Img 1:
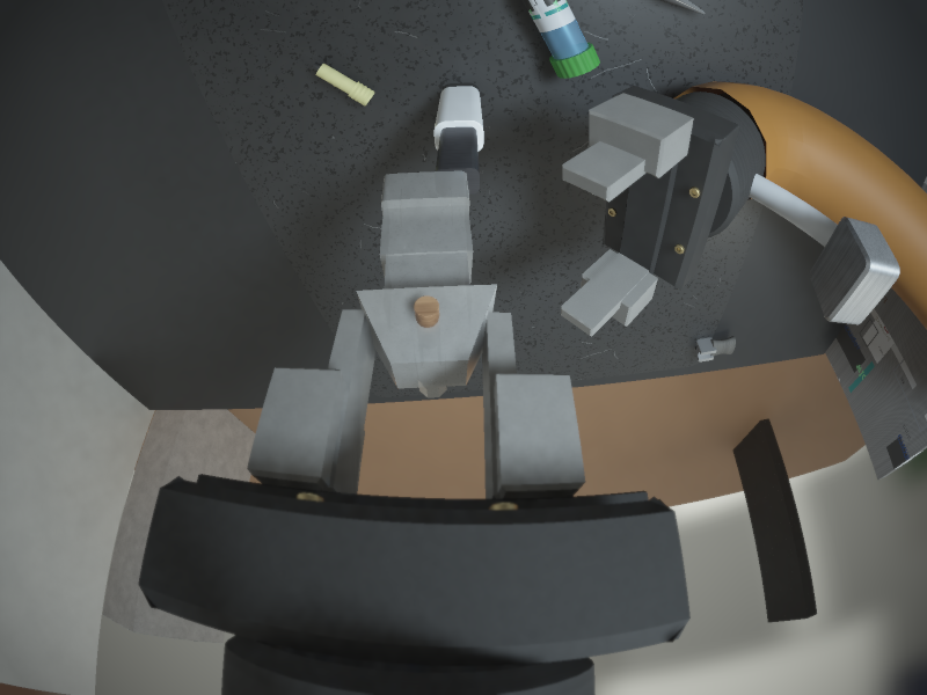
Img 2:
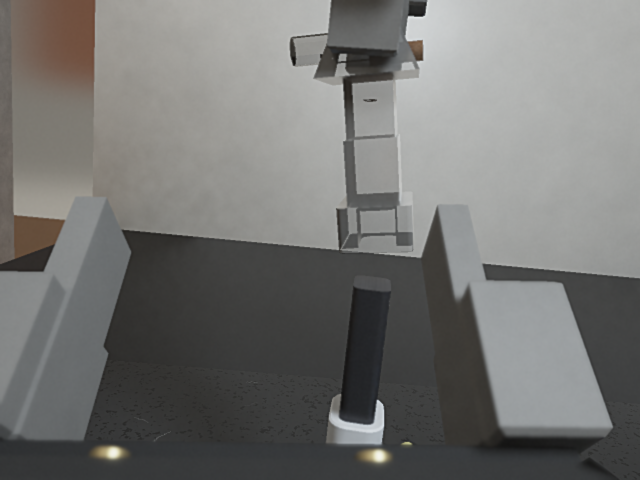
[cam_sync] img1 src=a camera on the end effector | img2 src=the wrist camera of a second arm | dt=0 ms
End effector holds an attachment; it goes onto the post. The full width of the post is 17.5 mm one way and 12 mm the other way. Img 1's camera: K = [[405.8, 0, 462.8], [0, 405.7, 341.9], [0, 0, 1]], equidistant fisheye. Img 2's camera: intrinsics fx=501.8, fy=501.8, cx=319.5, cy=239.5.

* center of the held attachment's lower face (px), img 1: (426, 196)
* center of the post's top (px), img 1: (457, 181)
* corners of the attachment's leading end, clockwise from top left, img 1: (383, 173), (466, 170), (464, 218), (390, 221)
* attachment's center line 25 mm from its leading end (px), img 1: (426, 245)
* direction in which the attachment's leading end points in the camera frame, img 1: [-0.07, -0.87, 0.49]
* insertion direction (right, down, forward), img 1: [0.01, -0.78, 0.62]
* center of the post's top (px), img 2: (372, 283)
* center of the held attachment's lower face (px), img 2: (378, 242)
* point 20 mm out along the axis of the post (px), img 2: (379, 222)
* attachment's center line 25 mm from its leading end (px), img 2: (375, 169)
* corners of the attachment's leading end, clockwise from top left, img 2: (349, 233), (413, 231), (413, 252), (338, 254)
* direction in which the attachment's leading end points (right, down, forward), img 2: [0.07, 0.97, 0.23]
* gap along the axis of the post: 12 mm
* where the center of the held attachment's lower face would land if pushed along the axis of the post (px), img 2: (374, 275)
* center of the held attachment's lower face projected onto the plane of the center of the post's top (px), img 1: (428, 181)

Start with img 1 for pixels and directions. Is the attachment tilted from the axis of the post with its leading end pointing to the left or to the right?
left

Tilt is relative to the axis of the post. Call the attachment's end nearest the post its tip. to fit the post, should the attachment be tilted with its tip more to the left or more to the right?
right

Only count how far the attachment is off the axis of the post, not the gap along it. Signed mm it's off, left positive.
11 mm

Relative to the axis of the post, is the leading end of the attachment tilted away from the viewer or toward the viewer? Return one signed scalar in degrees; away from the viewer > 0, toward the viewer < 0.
-9

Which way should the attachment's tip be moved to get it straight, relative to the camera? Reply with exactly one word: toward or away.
away

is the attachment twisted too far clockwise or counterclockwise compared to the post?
clockwise

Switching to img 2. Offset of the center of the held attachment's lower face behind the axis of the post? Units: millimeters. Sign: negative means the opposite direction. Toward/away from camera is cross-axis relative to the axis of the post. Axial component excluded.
11

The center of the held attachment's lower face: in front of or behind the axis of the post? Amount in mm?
11 mm behind
